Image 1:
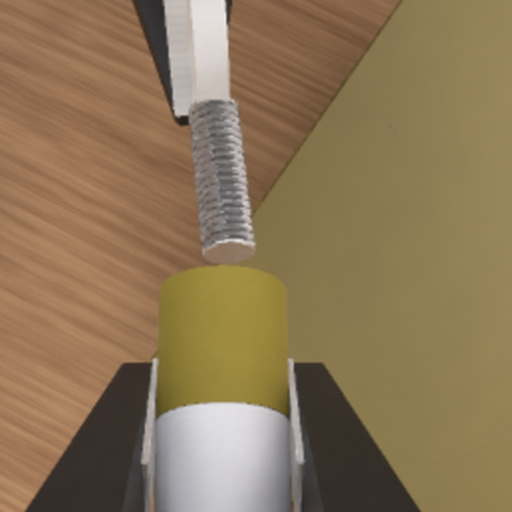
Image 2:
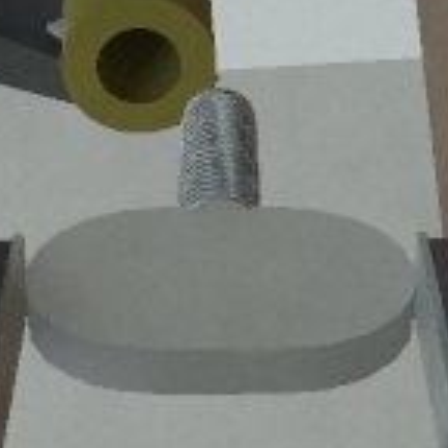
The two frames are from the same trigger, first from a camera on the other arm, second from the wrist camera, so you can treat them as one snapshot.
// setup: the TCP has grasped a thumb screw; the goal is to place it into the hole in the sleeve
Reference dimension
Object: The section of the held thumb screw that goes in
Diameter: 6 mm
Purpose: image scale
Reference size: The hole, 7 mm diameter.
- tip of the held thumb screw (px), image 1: (229, 253)
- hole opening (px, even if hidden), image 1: (222, 293)
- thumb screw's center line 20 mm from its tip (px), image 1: (211, 93)
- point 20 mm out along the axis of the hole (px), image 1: (222, 123)
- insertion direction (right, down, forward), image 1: [0.00, 0.93, -0.35]
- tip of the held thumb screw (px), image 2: (219, 120)
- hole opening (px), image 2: (139, 66)
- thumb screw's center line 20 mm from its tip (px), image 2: (219, 247)
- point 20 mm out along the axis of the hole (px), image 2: (142, 203)
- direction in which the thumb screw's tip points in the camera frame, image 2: [0.01, -0.52, 0.85]
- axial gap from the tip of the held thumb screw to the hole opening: 7.6 mm
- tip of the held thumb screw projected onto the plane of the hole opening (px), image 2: (214, 72)
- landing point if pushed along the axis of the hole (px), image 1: (229, 318)

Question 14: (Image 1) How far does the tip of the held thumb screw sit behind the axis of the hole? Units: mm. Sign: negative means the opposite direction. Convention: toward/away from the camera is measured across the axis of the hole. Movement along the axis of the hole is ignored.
6.2

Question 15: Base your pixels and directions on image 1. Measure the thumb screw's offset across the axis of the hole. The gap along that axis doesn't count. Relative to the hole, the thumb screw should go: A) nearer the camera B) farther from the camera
A

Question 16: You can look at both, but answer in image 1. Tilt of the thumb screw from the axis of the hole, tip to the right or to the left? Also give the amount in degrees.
6 degrees right

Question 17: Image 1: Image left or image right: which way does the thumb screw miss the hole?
Image right

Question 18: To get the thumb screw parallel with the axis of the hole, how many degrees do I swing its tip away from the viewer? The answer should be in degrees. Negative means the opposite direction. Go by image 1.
-3

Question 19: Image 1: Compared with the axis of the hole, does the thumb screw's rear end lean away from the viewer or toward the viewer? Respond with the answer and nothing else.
toward
